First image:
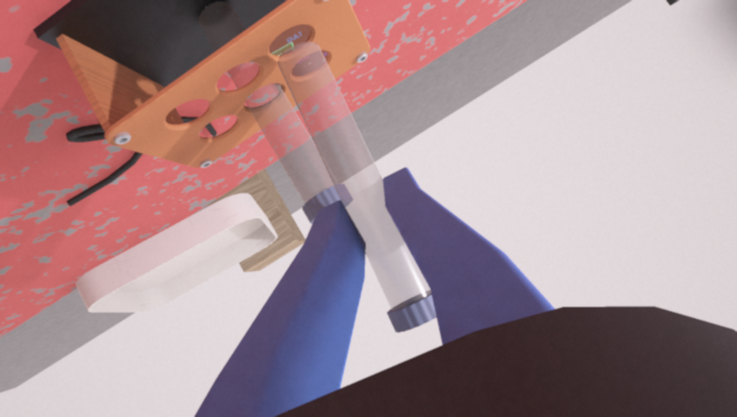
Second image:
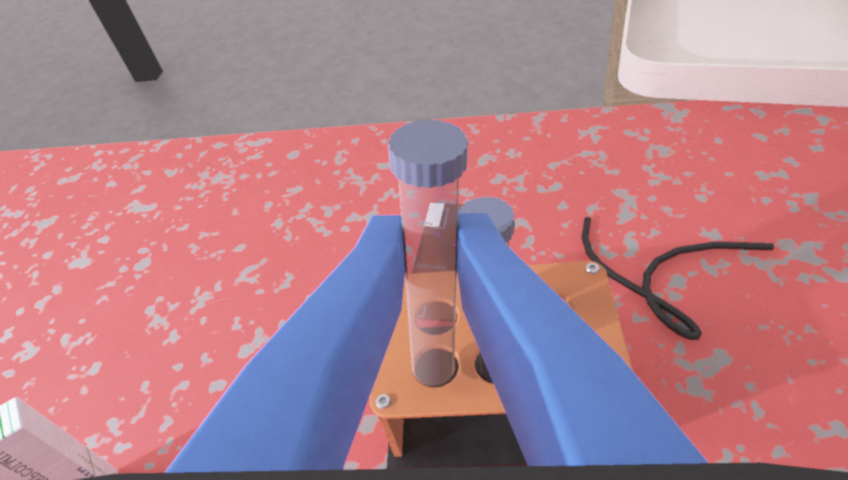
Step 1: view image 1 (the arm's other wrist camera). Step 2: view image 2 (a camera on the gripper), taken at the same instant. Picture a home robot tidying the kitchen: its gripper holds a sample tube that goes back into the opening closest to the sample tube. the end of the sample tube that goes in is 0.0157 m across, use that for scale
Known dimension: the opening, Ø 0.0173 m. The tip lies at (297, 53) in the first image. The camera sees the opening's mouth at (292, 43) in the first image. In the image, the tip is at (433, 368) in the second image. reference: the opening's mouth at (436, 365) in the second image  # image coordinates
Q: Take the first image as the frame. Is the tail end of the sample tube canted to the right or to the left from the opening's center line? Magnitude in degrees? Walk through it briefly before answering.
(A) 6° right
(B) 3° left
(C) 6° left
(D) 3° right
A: Tip at (297, 53)
50 mm back along its center line: (358, 182)
If it were straight, that would be at (371, 174)
The difference has a component of 16.1 px to the left
At about 2.99 px/mm, that's 16.1 / 2.99 = 5.4 mm
Its tail end leans asin(5.4 / 50) = 6° that way, so its tip points to the right
Answer: C
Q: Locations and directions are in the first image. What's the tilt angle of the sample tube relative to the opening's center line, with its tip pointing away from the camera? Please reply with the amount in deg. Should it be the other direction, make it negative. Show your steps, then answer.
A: If it were straight, the sample tube would be seen about 62° from end-on
It's seen about 65° from end-on
Its tail end leans 65 - 62 = 3° further from the camera, so its tip points nearer to the camera
Answer: -3
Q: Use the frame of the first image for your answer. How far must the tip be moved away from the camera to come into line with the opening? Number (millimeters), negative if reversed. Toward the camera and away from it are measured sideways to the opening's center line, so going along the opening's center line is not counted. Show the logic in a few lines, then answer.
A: The first image: tip at (297, 53), opening at (292, 43)
The second image: tip at (433, 368), opening at (436, 365)
Let g be the gap along the axis, d the offset away from the first image's camera, and s the offset to the right in the first image
s ≈ -0.2 mm
In the first image it looks 3.8 mm out along the axis: 0.87 g + 0.49 d = 3.8
In the second image it looks -0.7 mm out along the axis: 0.52 g + 0.82 d + 0.24 s = -0.7
Solving: g = 7.5 mm, d = -5.5 mm
Answer: +5.5
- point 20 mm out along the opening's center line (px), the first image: (319, 88)
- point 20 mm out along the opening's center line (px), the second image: (429, 336)
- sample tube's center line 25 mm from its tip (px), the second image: (432, 327)
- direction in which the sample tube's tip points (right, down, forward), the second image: [0.02, 0.72, 0.70]
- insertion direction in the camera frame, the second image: [0.14, 0.68, 0.72]
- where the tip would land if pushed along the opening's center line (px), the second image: (435, 378)
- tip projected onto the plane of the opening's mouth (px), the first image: (287, 36)
